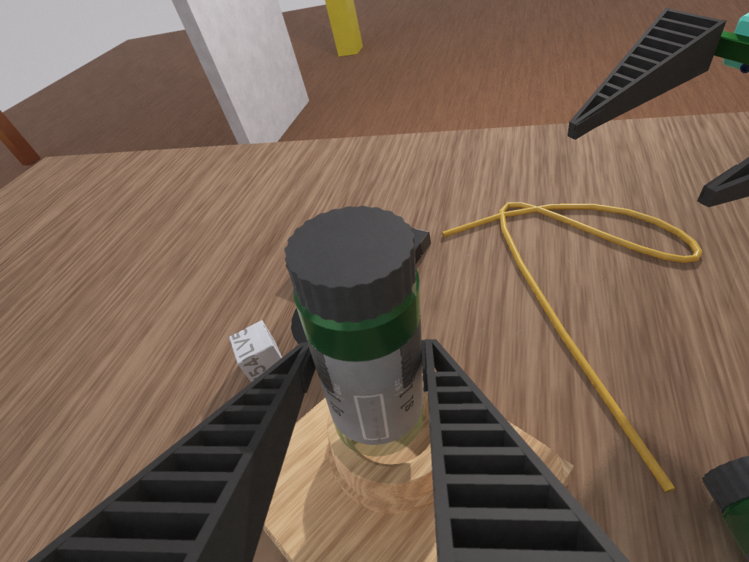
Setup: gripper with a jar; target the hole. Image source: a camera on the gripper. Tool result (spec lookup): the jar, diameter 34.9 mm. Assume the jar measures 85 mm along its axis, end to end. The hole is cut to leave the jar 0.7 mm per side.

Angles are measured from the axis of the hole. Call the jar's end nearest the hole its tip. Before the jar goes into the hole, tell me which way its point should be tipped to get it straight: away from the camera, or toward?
Toward

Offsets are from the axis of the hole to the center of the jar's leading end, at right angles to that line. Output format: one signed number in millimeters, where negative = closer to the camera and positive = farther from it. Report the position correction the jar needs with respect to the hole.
4

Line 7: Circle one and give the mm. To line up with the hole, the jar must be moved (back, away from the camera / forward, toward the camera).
Back, away from the camera, 4 mm

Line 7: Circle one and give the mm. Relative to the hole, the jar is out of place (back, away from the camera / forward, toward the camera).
Forward, toward the camera, 4 mm

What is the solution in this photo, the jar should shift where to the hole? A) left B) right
B
